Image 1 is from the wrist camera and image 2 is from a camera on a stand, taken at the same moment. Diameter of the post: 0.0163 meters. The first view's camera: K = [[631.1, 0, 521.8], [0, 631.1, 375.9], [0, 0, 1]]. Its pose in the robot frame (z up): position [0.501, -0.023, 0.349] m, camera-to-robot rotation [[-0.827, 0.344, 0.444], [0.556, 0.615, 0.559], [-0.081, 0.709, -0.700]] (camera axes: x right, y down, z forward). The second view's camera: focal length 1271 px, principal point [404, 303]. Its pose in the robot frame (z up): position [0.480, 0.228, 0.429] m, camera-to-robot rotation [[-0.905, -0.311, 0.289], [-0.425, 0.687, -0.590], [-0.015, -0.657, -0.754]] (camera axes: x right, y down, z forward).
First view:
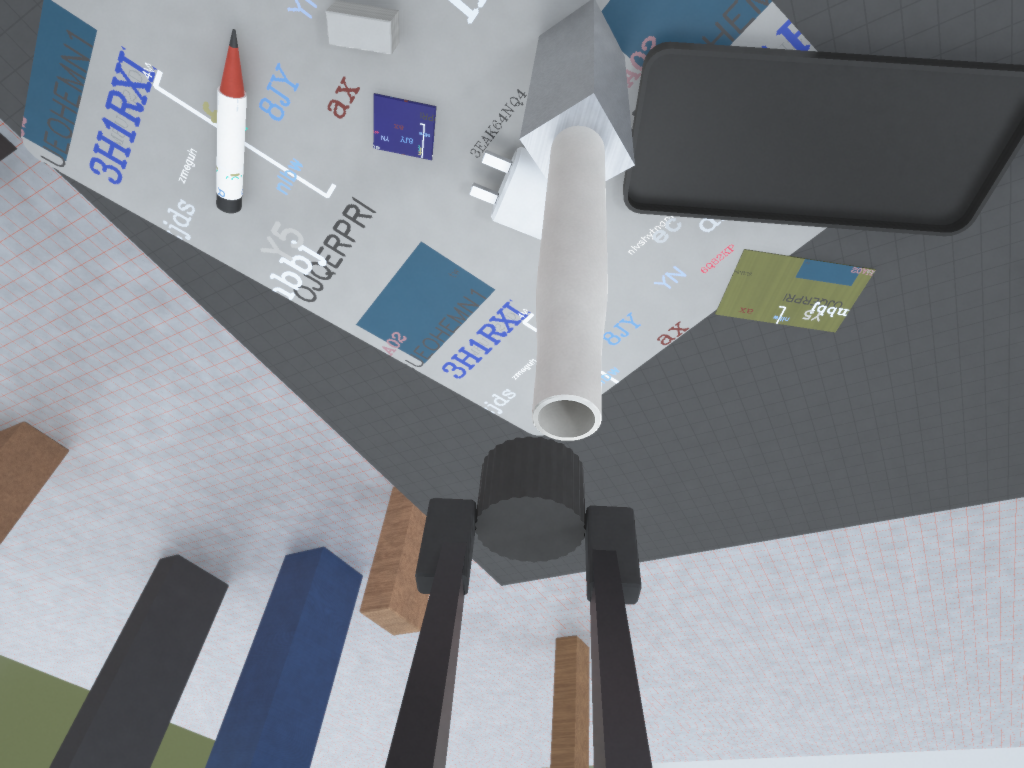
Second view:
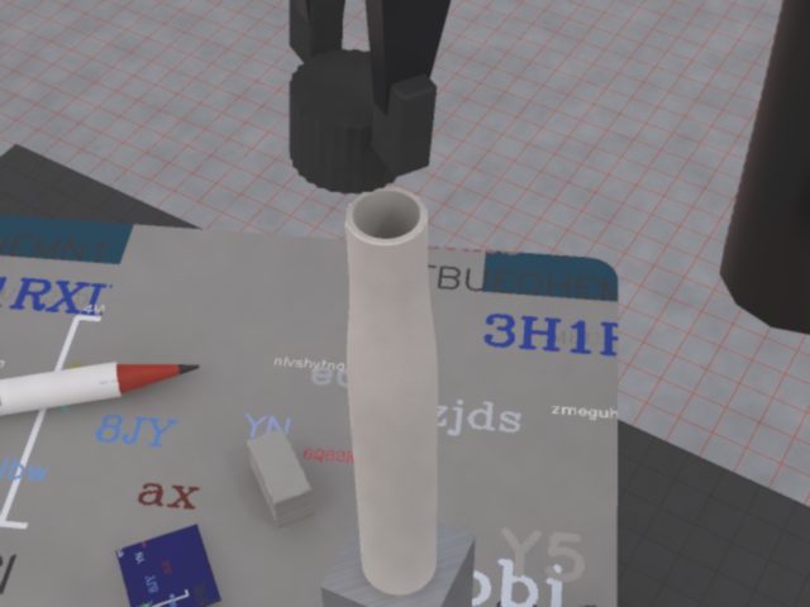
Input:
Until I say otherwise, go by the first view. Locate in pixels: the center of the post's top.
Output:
[566, 419]
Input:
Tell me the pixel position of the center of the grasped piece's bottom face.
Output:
[532, 471]
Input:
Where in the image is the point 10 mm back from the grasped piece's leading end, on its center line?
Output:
[531, 507]
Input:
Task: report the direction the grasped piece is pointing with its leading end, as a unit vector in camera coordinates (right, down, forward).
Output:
[0.05, -0.66, 0.75]
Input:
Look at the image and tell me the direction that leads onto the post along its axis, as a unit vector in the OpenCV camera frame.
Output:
[0.08, -0.71, 0.70]
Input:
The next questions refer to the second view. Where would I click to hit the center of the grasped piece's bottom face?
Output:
[349, 153]
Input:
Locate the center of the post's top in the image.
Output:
[386, 214]
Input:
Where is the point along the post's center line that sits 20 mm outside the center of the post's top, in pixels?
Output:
[383, 137]
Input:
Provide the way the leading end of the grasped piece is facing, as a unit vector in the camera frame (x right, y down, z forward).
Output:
[-0.06, 0.66, 0.75]
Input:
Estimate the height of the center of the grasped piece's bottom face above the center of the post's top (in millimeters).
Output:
13
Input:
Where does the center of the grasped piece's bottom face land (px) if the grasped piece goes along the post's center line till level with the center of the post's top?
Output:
[352, 200]
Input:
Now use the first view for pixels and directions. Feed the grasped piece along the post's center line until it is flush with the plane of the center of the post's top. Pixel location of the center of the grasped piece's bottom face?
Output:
[536, 428]
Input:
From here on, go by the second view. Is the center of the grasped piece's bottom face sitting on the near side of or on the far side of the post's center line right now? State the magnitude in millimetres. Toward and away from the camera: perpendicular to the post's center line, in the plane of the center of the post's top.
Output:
4 mm to the far side
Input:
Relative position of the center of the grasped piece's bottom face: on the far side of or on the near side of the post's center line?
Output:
Far side
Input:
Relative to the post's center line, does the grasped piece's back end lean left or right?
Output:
Right
